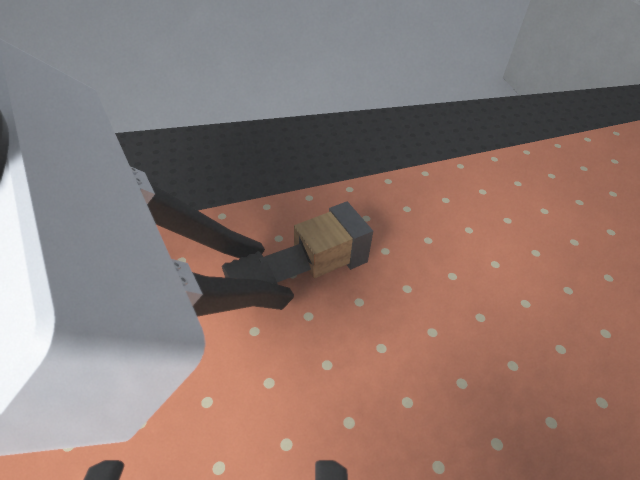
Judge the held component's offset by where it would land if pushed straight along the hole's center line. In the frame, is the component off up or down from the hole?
down
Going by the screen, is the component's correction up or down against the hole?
The correction is up on the screen.
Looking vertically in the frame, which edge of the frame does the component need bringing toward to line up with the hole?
The top edge
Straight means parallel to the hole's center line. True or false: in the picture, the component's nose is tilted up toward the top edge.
False
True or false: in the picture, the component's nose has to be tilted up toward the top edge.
True
